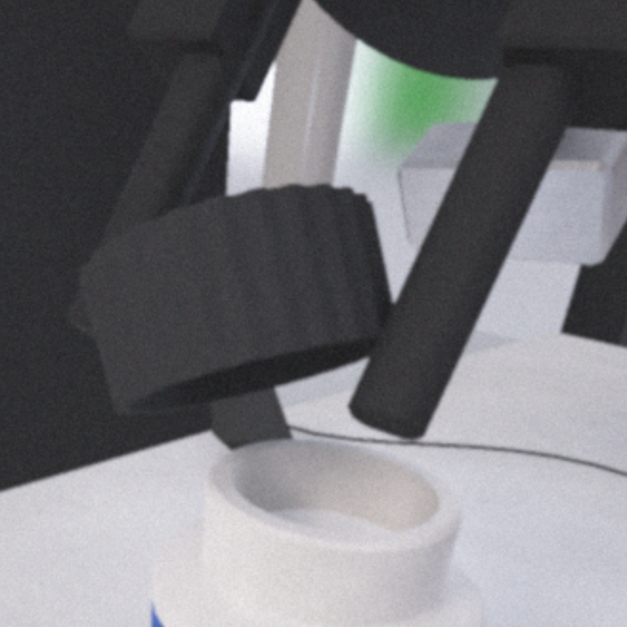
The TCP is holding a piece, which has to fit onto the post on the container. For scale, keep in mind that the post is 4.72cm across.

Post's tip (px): [335, 484]
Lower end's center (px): [257, 378]
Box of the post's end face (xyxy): [212, 439, 458, 543]
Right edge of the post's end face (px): [457, 499]
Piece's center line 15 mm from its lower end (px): [238, 296]
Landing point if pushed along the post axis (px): [250, 452]
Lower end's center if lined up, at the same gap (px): [347, 406]
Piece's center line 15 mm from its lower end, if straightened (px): [265, 293]
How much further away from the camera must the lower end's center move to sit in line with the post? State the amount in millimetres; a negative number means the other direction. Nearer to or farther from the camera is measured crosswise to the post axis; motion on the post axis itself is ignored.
-10.3
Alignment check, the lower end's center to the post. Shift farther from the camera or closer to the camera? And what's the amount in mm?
10.3 mm closer
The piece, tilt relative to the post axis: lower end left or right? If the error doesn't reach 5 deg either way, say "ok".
Right
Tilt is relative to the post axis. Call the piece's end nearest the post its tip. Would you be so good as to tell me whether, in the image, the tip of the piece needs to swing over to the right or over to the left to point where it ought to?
It needs to swing 21° over to the left.
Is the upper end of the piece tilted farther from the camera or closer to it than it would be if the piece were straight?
farther
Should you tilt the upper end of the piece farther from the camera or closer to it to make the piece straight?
closer
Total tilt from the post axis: 29 deg
